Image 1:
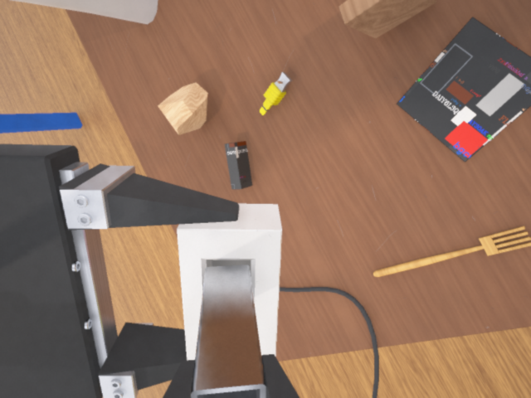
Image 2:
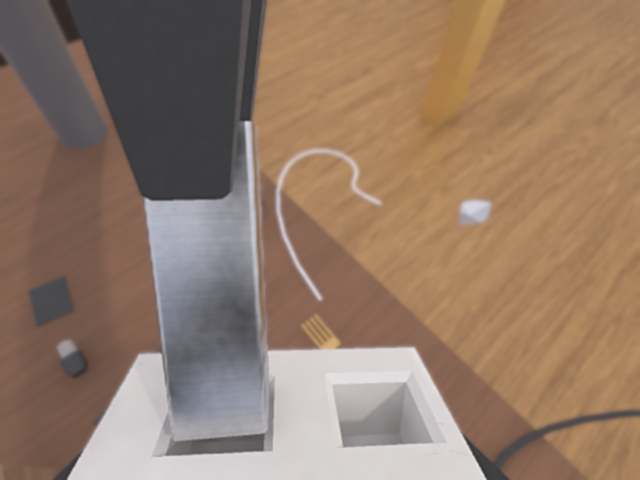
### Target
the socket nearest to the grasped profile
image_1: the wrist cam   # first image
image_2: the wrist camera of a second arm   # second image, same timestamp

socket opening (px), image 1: (228, 281)
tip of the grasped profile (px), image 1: (227, 284)
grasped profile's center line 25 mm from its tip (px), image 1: (228, 321)
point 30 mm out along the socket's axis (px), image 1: (222, 328)
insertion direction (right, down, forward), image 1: [-0.03, -0.35, 0.93]
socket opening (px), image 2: (221, 410)
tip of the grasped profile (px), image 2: (225, 406)
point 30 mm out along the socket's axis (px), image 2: (214, 295)
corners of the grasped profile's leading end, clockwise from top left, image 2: (190, 383), (269, 378), (268, 433), (169, 441)
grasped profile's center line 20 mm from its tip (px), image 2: (219, 327)
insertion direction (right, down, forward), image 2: [-0.04, 0.95, 0.32]
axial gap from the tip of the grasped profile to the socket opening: 1.4 mm
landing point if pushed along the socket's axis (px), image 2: (225, 410)
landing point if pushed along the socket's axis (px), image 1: (228, 283)
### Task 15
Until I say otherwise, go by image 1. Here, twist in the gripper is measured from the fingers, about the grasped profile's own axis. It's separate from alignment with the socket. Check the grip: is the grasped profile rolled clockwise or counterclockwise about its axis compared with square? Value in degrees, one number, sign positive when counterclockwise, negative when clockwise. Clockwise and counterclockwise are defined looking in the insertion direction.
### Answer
1
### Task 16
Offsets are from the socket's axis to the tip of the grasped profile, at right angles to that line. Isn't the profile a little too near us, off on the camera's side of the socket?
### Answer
No
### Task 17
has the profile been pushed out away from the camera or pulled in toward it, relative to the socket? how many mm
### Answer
pushed out away from the camera, 1.0 mm
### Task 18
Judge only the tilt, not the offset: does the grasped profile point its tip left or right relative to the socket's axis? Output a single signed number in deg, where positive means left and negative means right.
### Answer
5
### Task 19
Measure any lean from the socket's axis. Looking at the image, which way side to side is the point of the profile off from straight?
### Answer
Left
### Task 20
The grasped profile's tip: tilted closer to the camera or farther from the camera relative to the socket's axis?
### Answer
farther
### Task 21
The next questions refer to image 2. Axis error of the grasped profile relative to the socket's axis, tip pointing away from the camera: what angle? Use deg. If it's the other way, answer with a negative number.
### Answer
-5
